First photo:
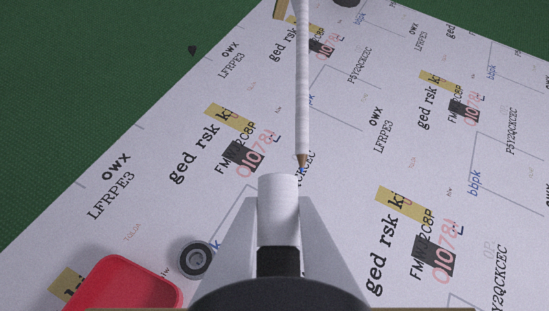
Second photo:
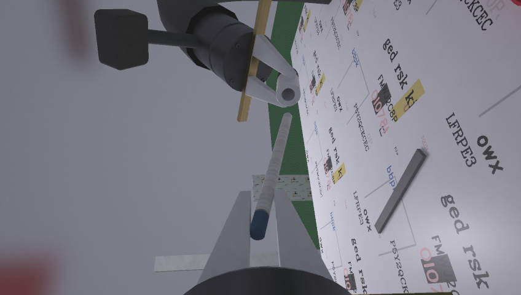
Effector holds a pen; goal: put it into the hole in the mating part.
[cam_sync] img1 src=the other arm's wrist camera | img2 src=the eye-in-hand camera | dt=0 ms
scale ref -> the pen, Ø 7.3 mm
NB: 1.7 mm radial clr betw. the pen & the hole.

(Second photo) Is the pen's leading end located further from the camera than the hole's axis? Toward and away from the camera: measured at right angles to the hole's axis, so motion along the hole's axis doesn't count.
yes

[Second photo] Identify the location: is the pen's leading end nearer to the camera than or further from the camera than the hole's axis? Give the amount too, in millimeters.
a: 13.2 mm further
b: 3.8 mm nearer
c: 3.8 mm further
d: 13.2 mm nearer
a

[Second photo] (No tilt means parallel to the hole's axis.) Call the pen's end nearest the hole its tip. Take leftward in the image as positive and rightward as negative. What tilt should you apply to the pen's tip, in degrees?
7°

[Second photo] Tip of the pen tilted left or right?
Right

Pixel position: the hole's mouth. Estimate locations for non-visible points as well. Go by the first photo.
(277,178)

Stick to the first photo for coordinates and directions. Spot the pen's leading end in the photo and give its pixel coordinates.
(301,172)

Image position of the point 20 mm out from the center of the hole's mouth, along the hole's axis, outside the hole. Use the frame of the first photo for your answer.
(277,141)

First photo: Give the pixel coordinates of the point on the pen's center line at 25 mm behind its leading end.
(302,126)

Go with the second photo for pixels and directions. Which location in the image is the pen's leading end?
(288,112)

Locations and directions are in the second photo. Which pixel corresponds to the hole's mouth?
(288,94)

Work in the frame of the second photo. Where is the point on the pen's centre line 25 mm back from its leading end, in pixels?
(285,125)

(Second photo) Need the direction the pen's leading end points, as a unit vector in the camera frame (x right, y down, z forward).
[0.19, -0.52, 0.83]

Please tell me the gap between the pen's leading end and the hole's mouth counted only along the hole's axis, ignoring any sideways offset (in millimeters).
4.1

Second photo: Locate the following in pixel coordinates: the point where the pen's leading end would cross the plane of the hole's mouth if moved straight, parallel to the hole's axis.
(288,109)

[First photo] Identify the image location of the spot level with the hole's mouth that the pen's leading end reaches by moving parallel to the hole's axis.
(302,180)

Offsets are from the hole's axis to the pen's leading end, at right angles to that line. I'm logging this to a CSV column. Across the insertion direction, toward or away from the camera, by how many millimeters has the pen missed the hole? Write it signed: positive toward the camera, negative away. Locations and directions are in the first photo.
-4.4

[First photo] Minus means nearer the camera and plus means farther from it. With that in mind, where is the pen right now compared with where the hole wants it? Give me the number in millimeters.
+4.4 mm

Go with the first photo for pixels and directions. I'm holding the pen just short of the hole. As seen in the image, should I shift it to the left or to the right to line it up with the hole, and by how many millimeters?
To the left, 12.5 mm
